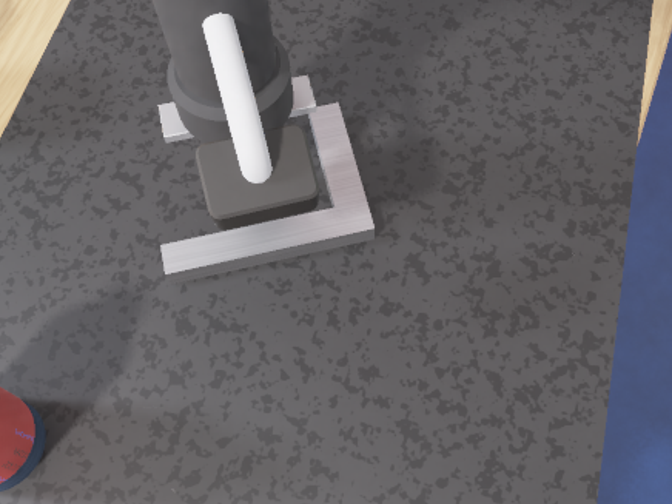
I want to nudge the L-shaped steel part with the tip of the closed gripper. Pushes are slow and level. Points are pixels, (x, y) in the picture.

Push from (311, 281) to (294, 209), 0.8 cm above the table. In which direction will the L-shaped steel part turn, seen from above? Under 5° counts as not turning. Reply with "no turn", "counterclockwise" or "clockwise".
no turn
